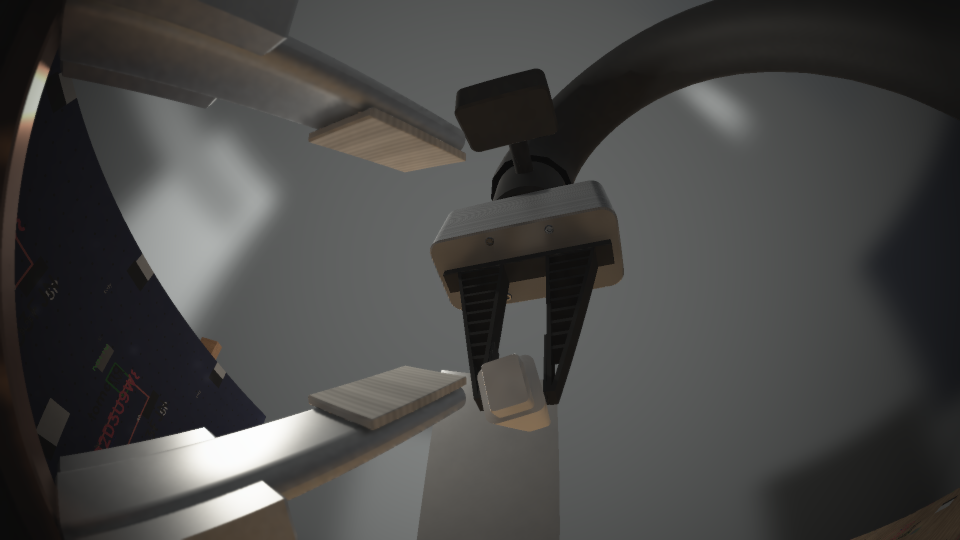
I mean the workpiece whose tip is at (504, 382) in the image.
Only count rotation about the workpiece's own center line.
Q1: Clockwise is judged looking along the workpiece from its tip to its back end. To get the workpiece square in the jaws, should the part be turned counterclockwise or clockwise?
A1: clockwise

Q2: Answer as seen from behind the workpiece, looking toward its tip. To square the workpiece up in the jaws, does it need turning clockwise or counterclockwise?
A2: counterclockwise

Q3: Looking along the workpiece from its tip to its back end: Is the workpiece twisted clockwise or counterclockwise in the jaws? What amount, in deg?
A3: 12 deg counterclockwise

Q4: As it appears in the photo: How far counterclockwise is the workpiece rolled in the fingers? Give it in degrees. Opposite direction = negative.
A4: 12
